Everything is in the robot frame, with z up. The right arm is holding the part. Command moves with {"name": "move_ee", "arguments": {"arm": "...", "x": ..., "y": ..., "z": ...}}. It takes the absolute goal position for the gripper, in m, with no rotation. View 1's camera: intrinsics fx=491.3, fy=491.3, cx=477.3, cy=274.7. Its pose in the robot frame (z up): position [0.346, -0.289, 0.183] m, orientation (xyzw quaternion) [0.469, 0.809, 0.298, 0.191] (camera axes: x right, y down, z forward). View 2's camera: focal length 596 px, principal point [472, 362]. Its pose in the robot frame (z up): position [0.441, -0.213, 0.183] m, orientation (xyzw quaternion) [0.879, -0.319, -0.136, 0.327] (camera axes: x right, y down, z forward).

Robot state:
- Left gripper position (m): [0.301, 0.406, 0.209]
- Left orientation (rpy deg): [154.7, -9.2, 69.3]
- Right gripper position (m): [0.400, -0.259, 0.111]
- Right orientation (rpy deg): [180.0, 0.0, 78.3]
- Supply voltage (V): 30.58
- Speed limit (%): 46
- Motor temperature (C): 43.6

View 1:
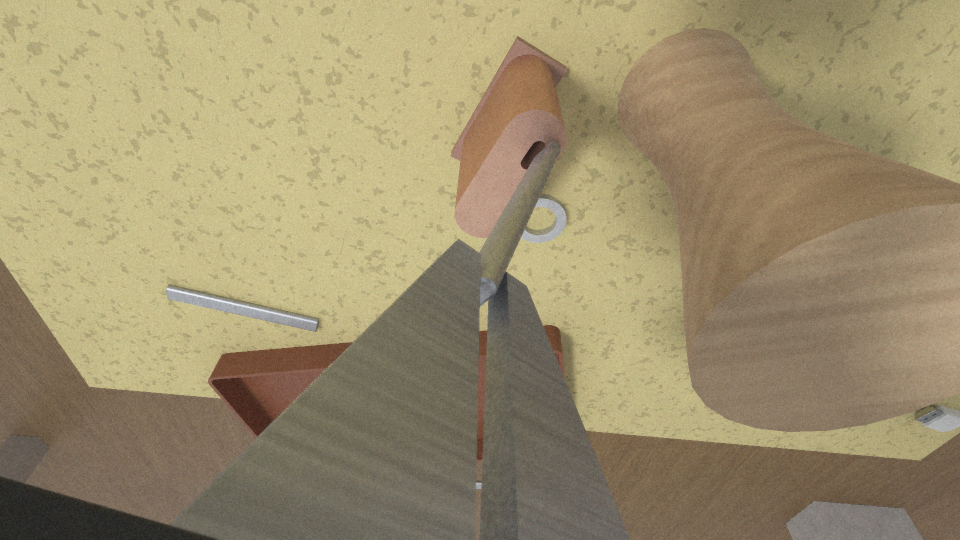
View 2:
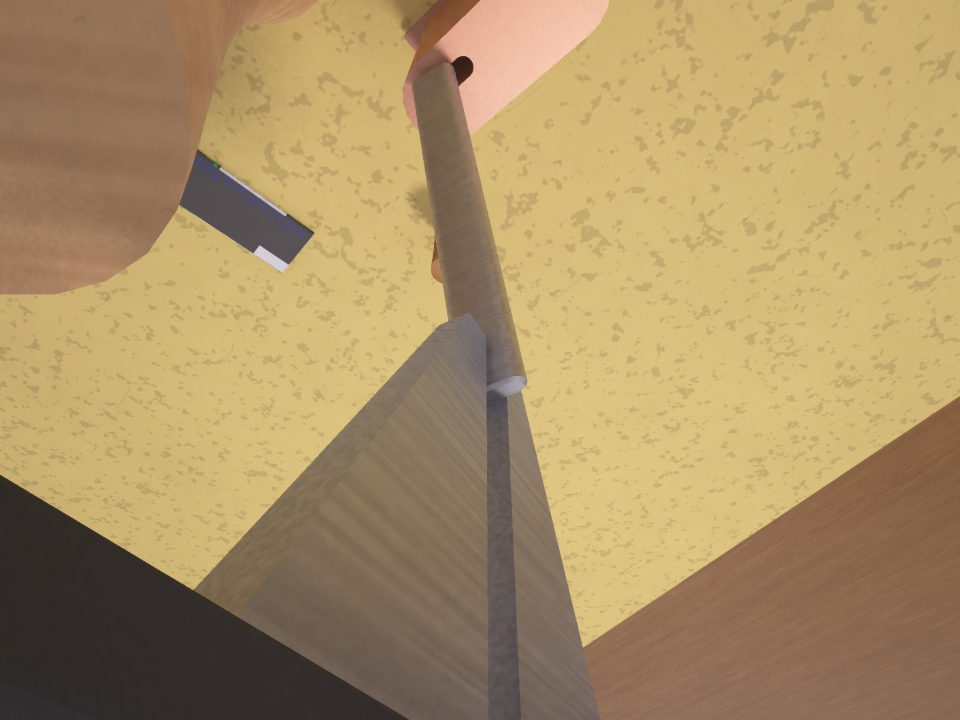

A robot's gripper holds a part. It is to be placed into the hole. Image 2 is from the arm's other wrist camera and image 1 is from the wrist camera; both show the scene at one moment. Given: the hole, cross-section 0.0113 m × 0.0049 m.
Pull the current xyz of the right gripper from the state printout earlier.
[0.400, -0.259, 0.111]
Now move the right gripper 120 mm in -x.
{"name": "move_ee", "arguments": {"arm": "right", "x": 0.280, "y": -0.259, "z": 0.111}}
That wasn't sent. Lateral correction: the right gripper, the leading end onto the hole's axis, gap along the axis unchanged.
{"name": "move_ee", "arguments": {"arm": "right", "x": 0.403, "y": -0.262, "z": 0.111}}
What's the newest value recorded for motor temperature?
43.6 C
